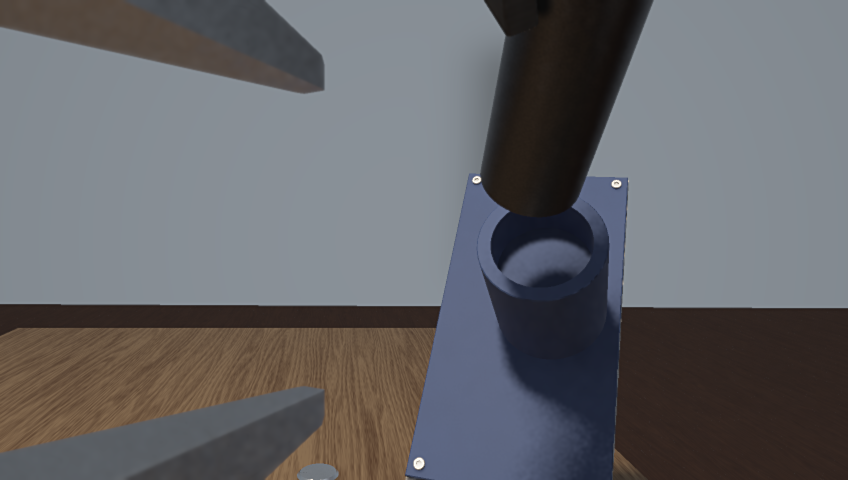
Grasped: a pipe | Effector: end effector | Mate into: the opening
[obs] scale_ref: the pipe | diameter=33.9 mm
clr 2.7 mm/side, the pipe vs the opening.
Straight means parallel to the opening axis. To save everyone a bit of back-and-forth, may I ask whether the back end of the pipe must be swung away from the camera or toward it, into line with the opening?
Toward
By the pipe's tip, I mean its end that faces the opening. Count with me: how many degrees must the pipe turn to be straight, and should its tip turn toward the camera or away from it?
6 degrees, away from the camera.
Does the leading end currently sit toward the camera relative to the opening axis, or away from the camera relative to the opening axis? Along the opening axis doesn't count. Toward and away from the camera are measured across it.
away
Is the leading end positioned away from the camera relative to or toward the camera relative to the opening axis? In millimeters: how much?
away, 1.6 mm
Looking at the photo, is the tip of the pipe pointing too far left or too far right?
It's pointing too far left.
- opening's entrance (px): [541, 242]
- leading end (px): [530, 178]
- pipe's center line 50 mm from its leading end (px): [566, 50]
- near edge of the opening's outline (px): [547, 287]
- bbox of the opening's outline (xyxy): [490, 200, 593, 287]
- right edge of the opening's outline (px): [593, 235]
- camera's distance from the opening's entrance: 23.9 cm
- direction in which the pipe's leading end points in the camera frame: [-0.06, 0.62, 0.78]
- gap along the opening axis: 38.6 mm
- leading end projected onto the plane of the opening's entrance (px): [539, 239]
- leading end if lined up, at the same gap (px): [532, 182]
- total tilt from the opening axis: 18°
